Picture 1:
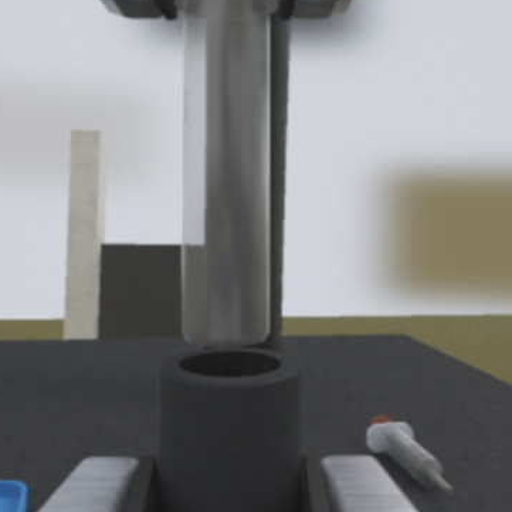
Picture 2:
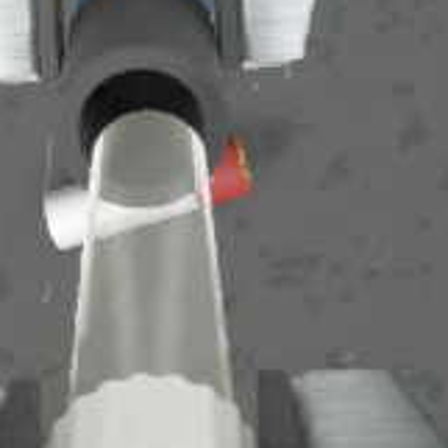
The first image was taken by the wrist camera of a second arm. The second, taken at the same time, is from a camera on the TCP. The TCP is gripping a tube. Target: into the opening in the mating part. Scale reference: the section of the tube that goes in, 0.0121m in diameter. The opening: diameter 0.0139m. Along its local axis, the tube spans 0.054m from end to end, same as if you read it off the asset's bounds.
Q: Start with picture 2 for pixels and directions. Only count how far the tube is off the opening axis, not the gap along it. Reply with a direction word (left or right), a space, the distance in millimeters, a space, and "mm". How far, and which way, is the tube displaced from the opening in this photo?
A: right 0.8 mm

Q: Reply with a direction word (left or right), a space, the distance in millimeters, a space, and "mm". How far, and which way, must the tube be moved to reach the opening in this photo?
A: left 0.8 mm

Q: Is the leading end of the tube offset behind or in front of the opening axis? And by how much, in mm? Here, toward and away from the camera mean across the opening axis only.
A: 2.3 mm behind
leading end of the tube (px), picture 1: (225, 338)
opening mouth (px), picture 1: (230, 363)
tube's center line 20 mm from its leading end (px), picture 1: (226, 193)
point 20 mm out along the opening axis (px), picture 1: (230, 214)
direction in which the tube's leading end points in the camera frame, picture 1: [0.00, 1.00, -0.04]
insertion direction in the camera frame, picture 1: [0.00, 1.00, -0.04]
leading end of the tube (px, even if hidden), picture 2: (148, 160)
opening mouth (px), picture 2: (141, 128)
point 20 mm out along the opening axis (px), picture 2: (140, 221)
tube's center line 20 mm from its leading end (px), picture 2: (149, 260)
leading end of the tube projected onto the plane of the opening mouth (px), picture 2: (148, 148)
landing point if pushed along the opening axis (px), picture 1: (225, 358)
